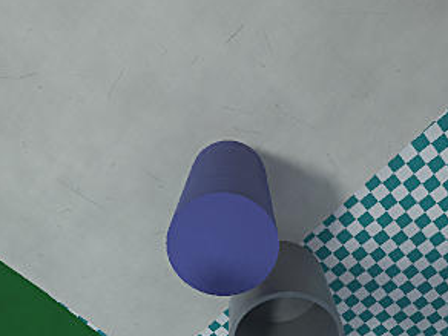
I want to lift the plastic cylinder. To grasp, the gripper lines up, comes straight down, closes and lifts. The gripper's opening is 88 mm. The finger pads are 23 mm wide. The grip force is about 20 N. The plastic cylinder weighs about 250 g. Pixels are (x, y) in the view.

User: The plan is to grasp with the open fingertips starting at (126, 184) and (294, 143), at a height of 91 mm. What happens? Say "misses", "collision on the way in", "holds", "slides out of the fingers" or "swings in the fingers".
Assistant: slides out of the fingers
